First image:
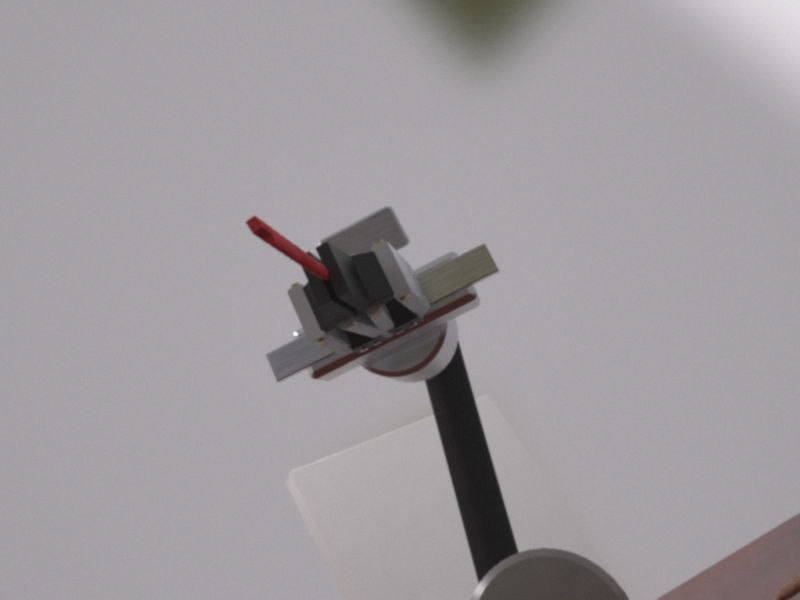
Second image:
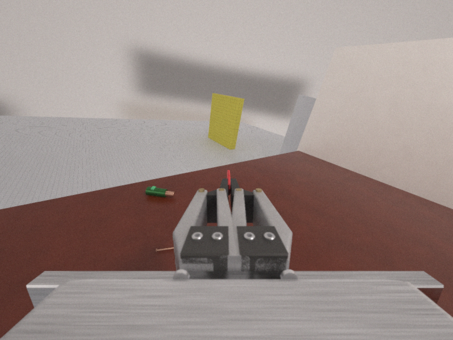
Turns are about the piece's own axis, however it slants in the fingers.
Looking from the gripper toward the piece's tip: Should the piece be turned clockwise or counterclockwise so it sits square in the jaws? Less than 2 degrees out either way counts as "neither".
Counterclockwise
